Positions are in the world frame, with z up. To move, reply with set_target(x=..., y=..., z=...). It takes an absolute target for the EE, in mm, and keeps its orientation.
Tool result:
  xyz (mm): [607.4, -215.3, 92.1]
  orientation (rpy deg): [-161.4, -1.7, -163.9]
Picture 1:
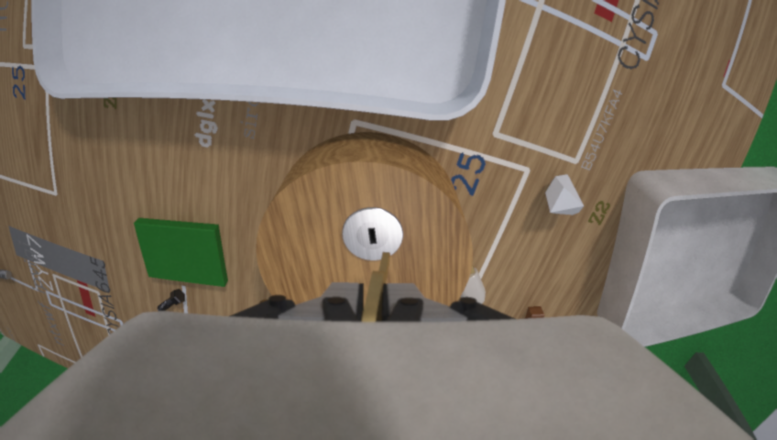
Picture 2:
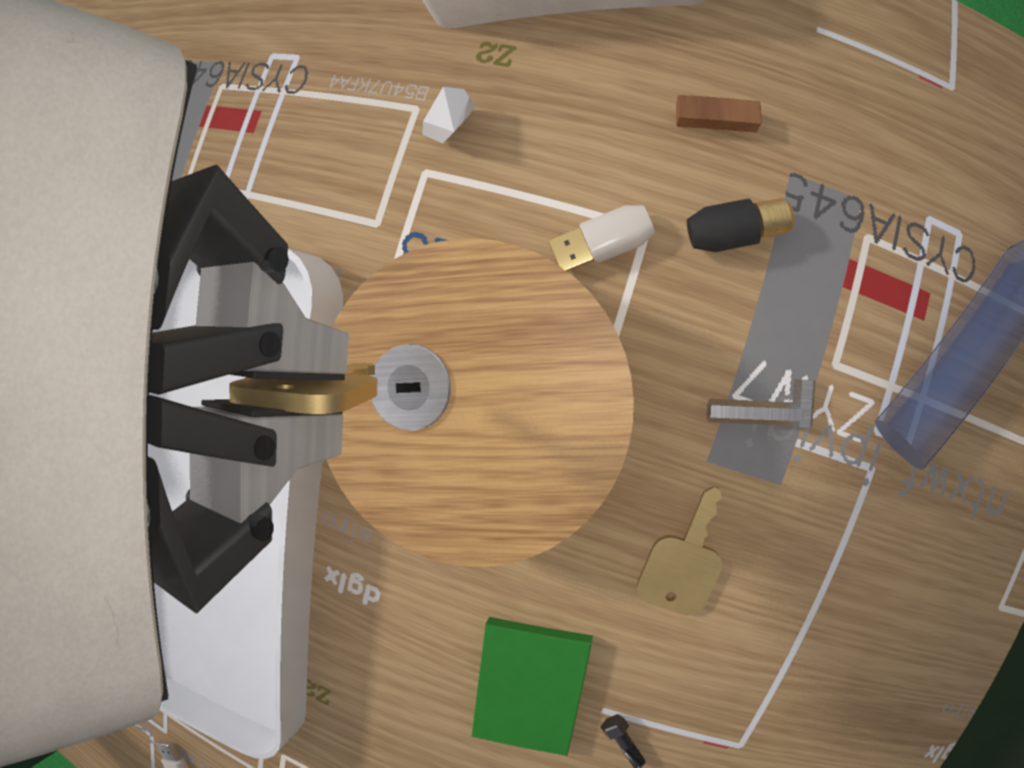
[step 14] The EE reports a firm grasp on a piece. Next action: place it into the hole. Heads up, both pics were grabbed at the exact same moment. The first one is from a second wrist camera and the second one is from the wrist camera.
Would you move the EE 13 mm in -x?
set_target(x=594.4, y=-215.3, z=92.1)
